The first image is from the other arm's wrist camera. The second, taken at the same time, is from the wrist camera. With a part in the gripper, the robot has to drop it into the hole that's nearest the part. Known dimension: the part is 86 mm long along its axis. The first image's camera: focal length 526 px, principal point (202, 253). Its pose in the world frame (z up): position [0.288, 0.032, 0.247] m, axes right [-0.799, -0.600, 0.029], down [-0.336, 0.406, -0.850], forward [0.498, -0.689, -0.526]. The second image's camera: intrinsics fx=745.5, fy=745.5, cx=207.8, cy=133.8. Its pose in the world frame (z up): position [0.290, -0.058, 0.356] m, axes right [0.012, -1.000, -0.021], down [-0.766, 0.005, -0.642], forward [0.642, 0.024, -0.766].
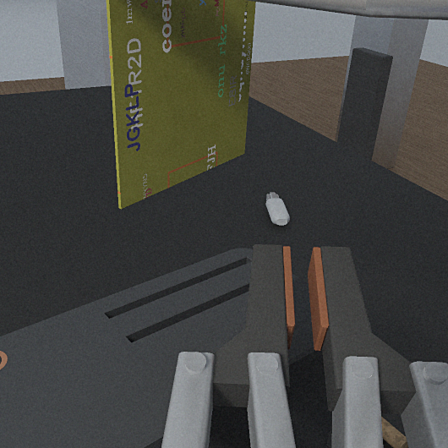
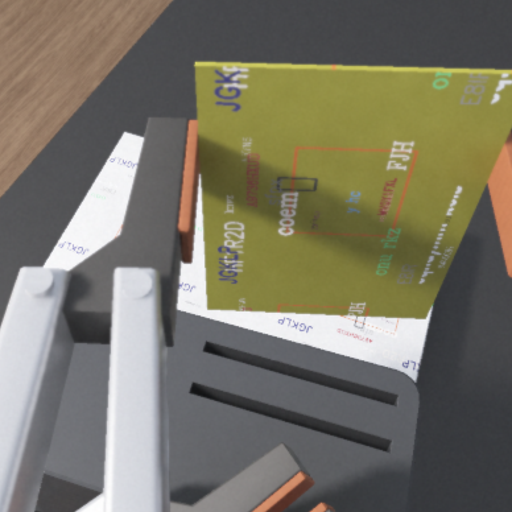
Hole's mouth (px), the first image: (184, 284)
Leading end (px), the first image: (188, 178)
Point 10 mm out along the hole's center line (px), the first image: (184, 258)
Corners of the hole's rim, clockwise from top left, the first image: (104, 312), (246, 256), (252, 260), (109, 318)
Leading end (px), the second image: (315, 313)
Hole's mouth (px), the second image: (298, 372)
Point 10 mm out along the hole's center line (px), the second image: (301, 358)
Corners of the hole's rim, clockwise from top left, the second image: (206, 340), (398, 394), (397, 406), (203, 351)
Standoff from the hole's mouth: 36.9 mm
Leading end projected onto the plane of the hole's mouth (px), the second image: (304, 372)
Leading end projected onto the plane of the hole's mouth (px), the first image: (187, 282)

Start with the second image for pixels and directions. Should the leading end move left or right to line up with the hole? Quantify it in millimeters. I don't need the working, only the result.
Left, 1.5 mm

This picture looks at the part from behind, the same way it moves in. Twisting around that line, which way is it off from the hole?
Counterclockwise.
